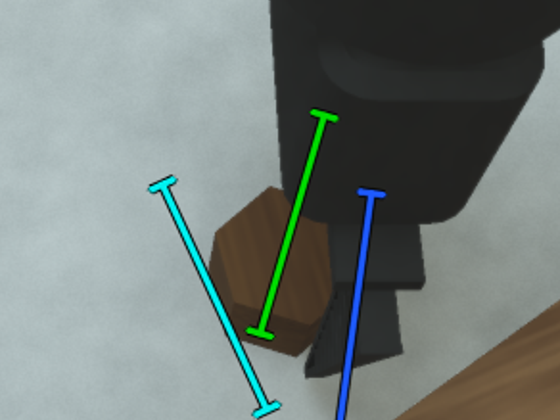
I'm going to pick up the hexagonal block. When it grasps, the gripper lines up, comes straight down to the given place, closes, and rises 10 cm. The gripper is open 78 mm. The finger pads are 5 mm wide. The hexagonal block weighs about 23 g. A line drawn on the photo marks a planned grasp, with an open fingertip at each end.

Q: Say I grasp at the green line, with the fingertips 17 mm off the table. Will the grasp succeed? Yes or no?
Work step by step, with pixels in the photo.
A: Open fingertips: (260, 333) and (324, 115)
Way in: clear.
The fingers overlap it by 11 mm from their tips.
Width at the pads: 39 mm
Once gripped, the pads press on it head-on.
Weight: about 23 g
Center of mass: (283, 272), 2 mm horizontally from the middle of where it's gripped
The pads can hold that.
Answer: Yes
